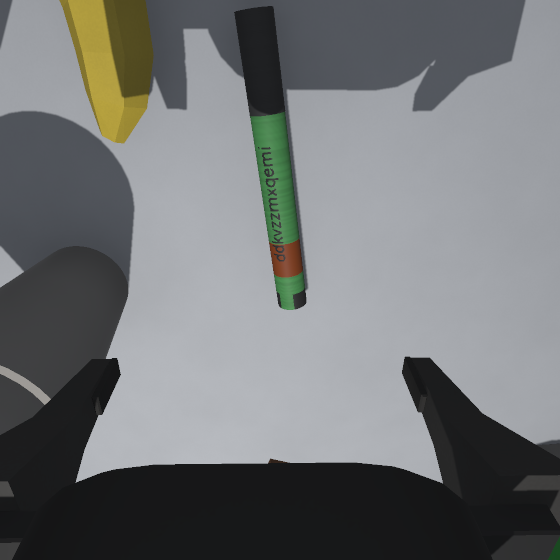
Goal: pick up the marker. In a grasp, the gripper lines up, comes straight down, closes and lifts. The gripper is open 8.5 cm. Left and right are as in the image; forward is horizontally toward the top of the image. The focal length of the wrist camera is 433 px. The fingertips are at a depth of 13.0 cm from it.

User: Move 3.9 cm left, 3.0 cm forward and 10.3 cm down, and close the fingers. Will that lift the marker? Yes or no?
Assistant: No
